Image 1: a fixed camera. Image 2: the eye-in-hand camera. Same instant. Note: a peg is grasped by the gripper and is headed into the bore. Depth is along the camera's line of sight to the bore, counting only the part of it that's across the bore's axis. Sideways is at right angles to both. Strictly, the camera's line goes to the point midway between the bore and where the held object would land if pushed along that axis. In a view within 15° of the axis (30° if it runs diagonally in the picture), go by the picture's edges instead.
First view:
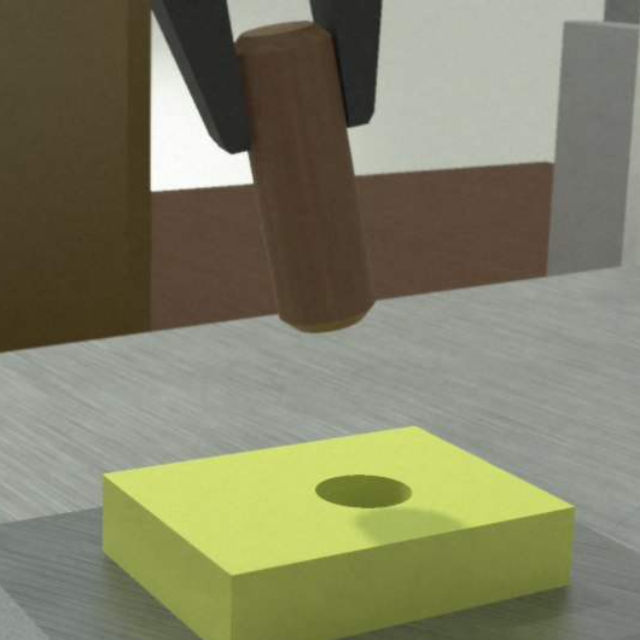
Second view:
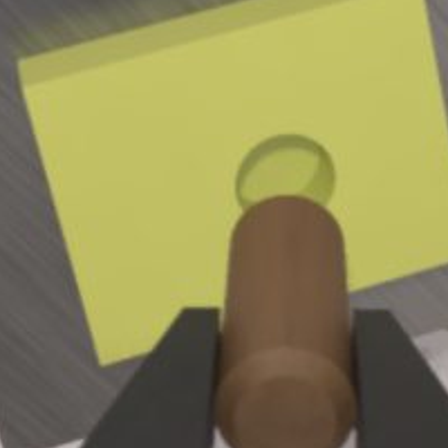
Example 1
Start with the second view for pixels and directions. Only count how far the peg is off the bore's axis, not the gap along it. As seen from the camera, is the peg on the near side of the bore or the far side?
near
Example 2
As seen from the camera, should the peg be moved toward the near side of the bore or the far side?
far
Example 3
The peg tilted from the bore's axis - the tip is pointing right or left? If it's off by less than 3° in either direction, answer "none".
Right
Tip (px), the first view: [329, 320]
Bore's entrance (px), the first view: [363, 490]
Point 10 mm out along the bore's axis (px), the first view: [366, 425]
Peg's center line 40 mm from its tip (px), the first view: [279, 40]
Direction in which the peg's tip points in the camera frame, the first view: [0.15, 0.93, 0.34]
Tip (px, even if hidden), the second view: [287, 240]
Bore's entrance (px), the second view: [285, 182]
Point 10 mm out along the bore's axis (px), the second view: [301, 209]
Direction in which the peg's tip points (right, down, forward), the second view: [-0.01, -0.30, 0.95]
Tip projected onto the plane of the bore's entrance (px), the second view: [248, 167]
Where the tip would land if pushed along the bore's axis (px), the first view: [324, 488]
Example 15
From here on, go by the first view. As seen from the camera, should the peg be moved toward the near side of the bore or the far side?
near
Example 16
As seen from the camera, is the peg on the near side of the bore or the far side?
far
